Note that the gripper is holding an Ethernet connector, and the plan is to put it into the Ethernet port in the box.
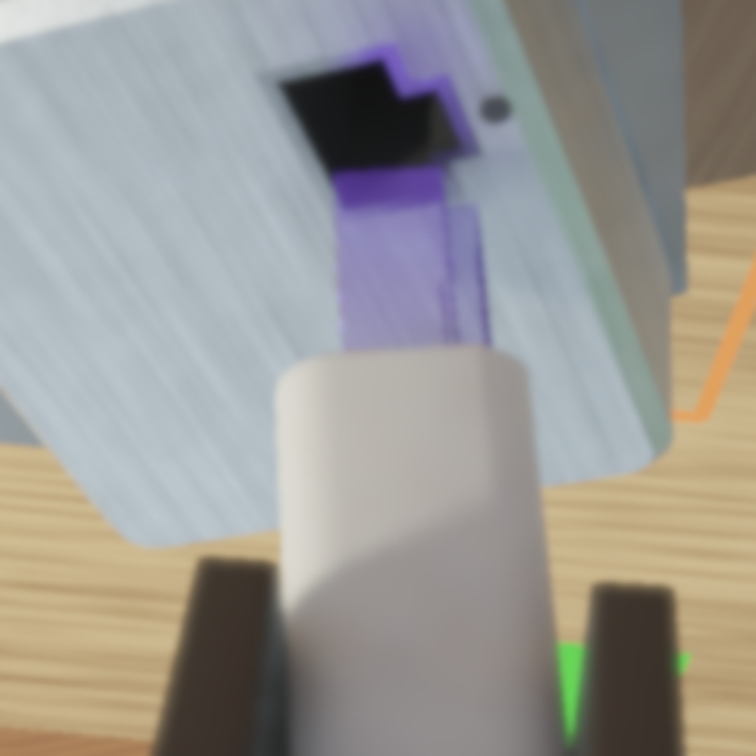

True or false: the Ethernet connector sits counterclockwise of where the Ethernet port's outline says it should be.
False.

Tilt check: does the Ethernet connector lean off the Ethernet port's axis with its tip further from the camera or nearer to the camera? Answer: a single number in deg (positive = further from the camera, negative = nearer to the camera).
1

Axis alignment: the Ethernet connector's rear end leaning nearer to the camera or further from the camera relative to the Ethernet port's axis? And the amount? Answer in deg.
1 deg nearer

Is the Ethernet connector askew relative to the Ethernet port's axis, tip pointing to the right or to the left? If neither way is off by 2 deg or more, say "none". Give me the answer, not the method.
left

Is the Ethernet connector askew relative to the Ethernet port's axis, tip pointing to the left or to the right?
left

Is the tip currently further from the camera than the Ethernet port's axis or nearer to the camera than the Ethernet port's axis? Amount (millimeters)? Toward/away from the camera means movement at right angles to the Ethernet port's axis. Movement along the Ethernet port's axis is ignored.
5.0 mm further

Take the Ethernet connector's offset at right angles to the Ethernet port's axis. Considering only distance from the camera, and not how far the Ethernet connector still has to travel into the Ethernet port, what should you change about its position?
Move it closer to the camera
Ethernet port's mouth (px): [362, 136]
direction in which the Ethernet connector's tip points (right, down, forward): [-0.05, -0.87, 0.50]
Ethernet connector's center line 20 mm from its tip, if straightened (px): [373, 500]
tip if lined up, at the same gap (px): [360, 175]
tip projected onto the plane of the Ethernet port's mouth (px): [390, 194]
